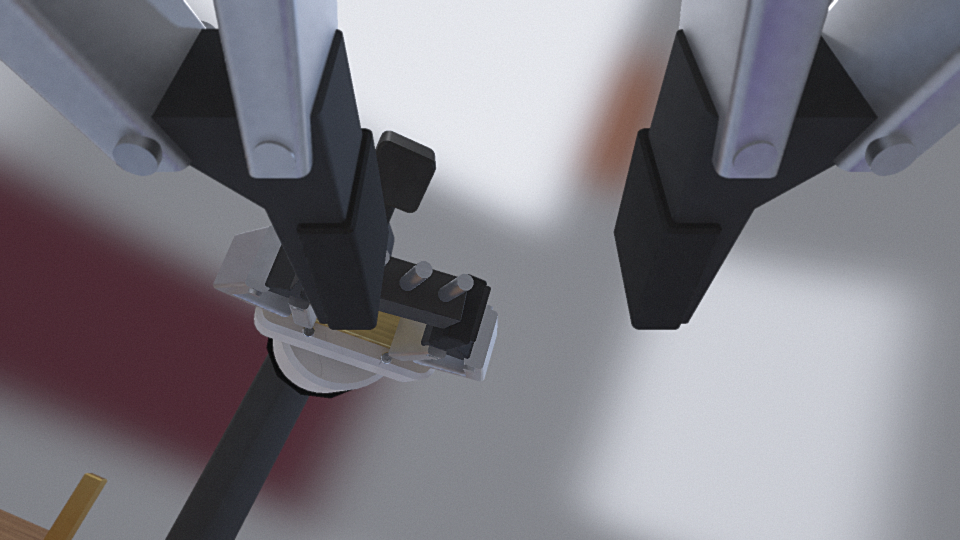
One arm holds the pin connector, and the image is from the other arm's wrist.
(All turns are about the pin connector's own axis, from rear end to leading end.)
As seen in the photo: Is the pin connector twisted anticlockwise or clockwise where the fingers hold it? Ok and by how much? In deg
5 deg anticlockwise
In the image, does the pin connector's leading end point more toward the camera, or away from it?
toward
